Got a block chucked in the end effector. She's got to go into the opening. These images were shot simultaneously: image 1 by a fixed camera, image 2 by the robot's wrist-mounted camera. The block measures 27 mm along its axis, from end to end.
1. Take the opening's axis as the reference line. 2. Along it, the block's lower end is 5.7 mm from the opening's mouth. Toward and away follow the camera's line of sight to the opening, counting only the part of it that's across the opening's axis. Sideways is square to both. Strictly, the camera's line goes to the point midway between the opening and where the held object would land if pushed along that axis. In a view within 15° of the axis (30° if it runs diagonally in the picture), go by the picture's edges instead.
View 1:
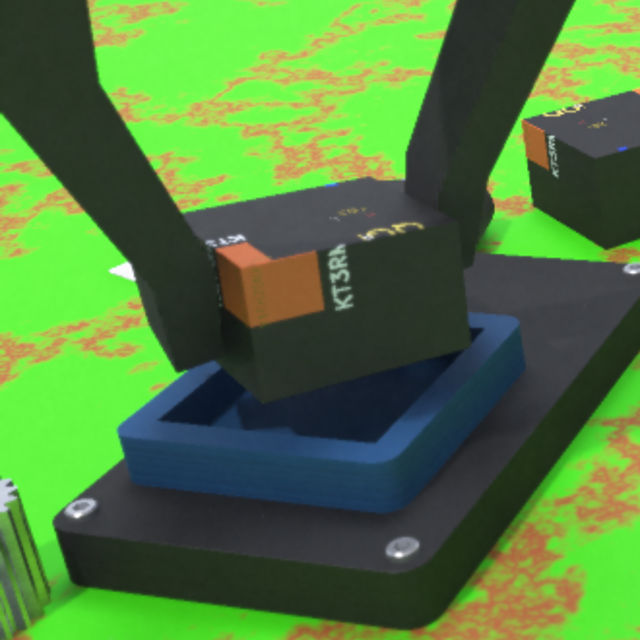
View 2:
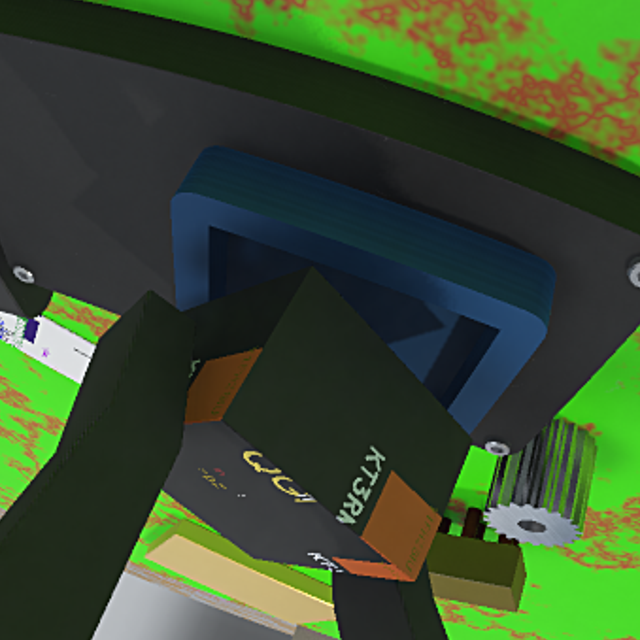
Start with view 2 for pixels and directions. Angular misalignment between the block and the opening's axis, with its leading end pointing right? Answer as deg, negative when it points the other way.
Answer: 6
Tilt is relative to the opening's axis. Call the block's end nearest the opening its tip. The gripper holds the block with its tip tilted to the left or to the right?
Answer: The tip is tilted to the right.
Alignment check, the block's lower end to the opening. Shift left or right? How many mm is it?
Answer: right, 1.6 mm
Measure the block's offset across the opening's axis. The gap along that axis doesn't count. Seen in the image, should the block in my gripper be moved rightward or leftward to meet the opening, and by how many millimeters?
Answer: Rightward, 1.6 mm
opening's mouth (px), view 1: (328, 372)
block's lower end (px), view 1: (329, 343)
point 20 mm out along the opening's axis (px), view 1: (309, 283)
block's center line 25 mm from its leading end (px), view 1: (312, 225)
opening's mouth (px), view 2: (331, 352)
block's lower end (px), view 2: (312, 374)
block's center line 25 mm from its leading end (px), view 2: (245, 497)
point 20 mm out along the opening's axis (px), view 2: (293, 450)
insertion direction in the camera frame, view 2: [0.35, -0.82, 0.45]
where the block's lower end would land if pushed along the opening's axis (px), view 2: (323, 347)
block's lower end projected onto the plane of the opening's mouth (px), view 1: (334, 368)
